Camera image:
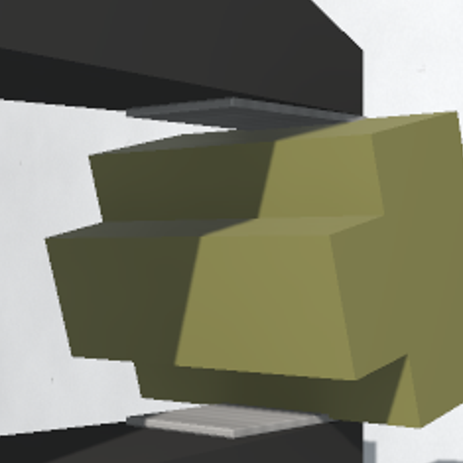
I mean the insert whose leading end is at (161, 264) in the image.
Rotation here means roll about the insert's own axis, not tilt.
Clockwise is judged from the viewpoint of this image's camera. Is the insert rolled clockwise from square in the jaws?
no
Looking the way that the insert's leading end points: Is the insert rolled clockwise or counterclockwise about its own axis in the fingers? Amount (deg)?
counterclockwise, 15°
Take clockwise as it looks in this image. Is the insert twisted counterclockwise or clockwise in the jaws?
counterclockwise
